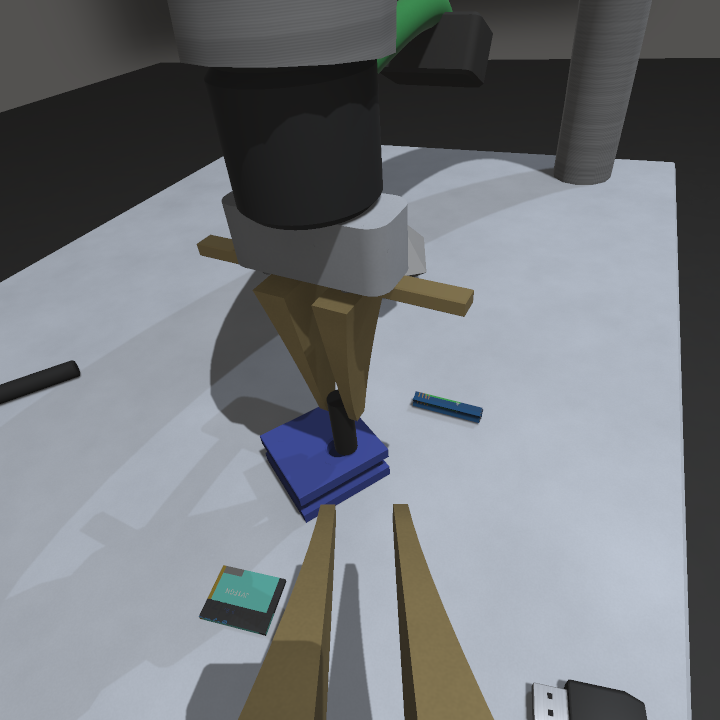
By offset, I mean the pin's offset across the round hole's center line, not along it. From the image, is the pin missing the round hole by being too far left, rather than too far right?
No
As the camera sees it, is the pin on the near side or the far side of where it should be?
the near side
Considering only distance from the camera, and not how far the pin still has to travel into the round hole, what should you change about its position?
Move it farther from the camera
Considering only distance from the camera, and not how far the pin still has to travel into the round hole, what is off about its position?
It is too close to the camera
